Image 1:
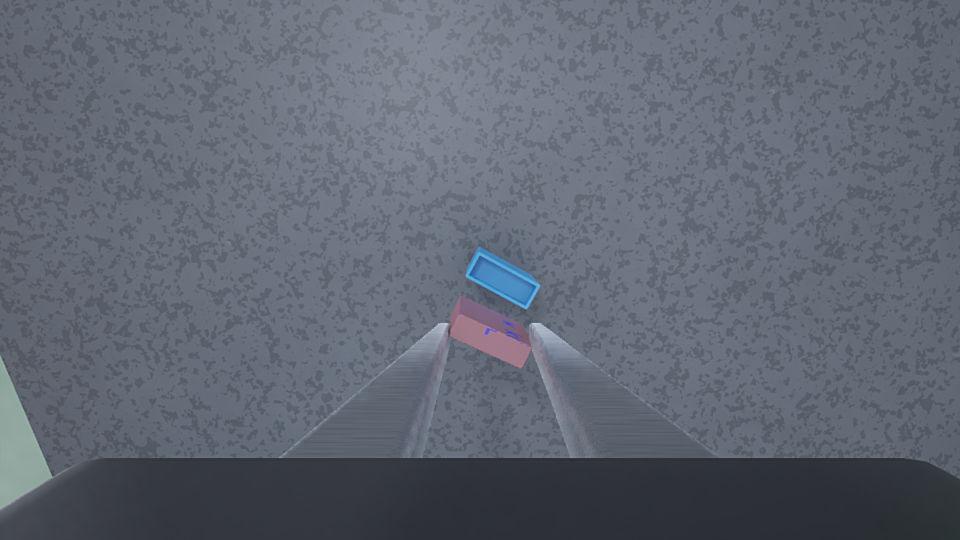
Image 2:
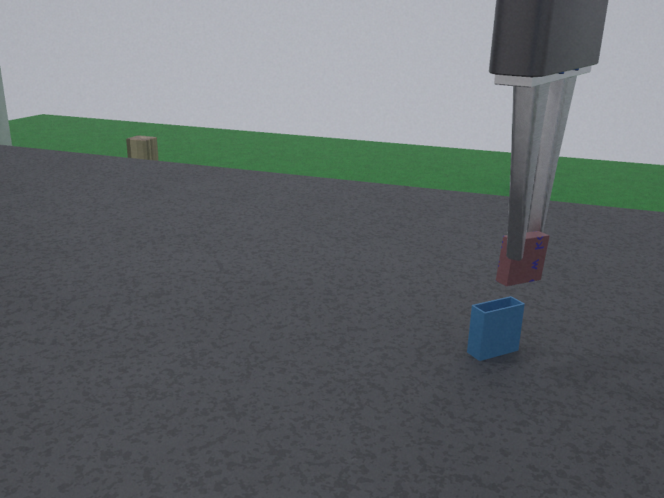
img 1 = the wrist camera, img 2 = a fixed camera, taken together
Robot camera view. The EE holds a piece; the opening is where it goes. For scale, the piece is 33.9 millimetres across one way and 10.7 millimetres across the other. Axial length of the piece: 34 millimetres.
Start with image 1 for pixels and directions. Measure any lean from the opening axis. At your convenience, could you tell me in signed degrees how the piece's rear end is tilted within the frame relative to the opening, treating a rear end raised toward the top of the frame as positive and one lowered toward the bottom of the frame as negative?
-2°

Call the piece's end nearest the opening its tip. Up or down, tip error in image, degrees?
Up 2°

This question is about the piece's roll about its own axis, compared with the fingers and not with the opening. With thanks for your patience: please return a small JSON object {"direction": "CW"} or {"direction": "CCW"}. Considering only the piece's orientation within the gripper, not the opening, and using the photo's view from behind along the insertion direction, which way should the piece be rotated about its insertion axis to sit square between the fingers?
{"direction": "CCW"}

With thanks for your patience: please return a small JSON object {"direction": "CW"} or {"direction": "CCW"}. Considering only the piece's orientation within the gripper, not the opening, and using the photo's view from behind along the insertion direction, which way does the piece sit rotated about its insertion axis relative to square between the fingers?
{"direction": "CW"}

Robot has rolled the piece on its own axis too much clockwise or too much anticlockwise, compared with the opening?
anticlockwise

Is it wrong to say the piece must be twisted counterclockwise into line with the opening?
Yes

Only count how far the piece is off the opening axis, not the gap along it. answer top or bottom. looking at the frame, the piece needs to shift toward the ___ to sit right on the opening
top

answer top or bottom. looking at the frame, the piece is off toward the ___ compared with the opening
bottom
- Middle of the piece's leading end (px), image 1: (487, 319)
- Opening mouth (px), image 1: (502, 280)
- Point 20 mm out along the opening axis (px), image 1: (504, 286)
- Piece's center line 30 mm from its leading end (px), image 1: (490, 338)
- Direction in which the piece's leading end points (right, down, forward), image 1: [-0.04, -0.17, 0.99]
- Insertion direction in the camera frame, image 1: [0.00, -0.13, 0.99]
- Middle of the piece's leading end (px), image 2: (518, 280)
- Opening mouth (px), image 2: (498, 304)
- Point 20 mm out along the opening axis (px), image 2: (501, 279)
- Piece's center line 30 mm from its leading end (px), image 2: (525, 240)
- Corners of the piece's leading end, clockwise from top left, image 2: (495, 281), (529, 274), (540, 280), (506, 286)
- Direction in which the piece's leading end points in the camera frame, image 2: [-0.07, 0.94, 0.34]
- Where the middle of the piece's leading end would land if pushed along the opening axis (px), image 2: (514, 313)
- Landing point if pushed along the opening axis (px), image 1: (486, 308)

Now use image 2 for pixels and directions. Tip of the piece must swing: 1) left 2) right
2

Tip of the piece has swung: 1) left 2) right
1
